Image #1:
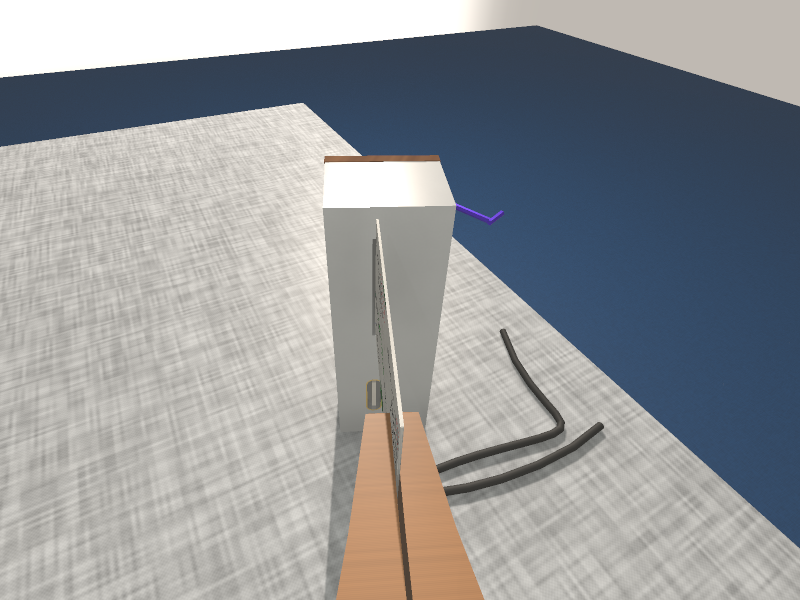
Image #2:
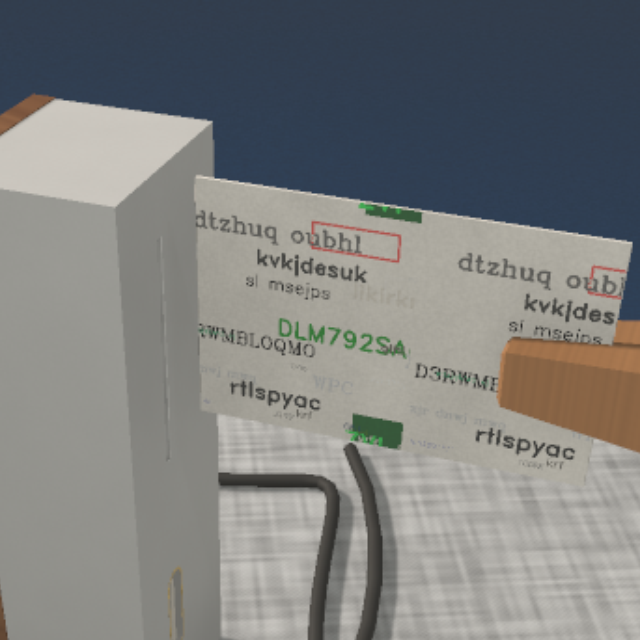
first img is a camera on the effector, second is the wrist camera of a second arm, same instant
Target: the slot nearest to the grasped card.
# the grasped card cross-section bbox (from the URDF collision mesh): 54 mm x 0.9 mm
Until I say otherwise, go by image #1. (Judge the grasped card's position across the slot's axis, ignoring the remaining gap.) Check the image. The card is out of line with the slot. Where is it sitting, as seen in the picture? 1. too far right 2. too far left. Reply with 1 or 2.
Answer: 1
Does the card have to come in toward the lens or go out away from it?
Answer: out
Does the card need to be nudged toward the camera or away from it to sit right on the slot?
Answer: Away from it
